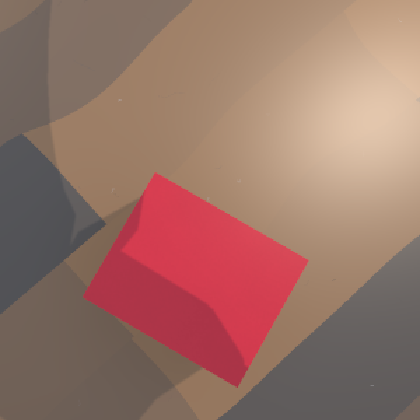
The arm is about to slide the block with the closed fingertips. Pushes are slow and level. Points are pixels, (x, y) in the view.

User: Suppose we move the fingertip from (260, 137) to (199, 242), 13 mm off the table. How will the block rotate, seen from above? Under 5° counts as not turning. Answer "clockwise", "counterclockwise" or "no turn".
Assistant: no turn
